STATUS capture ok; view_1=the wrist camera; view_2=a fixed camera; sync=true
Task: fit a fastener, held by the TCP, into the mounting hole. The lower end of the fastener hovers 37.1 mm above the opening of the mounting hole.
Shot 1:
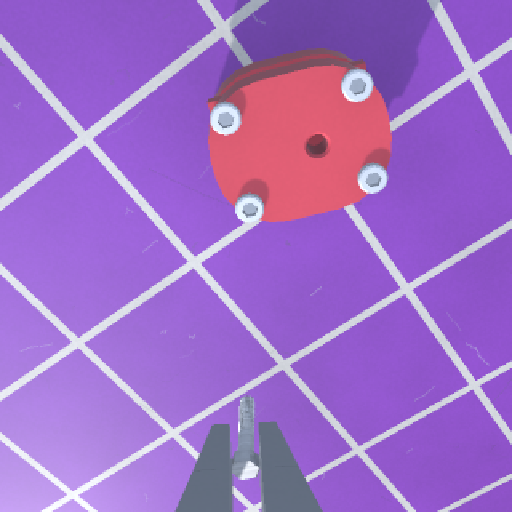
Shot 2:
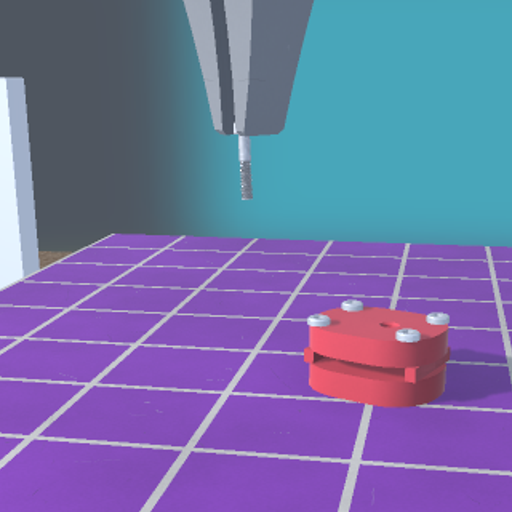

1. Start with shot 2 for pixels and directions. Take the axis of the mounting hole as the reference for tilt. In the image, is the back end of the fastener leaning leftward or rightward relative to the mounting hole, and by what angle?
Leftward, 3°

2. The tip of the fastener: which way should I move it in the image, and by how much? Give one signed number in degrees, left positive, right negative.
3°

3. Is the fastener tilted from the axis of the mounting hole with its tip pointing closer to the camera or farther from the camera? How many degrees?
closer, 1 degree

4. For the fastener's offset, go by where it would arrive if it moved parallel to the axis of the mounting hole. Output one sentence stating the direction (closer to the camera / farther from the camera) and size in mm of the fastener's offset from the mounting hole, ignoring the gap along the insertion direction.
The fastener is 17 mm closer to the camera.

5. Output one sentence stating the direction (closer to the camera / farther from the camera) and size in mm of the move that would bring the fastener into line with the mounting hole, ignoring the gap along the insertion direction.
Move it 17 mm farther from the camera.
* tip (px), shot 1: (247, 401)
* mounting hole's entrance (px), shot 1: (317, 145)
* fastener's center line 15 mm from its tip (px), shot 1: (245, 454)
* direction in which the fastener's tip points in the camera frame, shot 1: [-0.01, -0.53, 0.85]
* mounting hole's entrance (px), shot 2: (389, 324)
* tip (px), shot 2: (247, 199)
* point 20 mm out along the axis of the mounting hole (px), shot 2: (392, 254)
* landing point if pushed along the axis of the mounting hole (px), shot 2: (248, 340)
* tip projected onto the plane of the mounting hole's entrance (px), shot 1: (243, 305)

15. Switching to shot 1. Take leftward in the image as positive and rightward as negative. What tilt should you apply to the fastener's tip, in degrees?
3°

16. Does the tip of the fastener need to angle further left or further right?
Further left
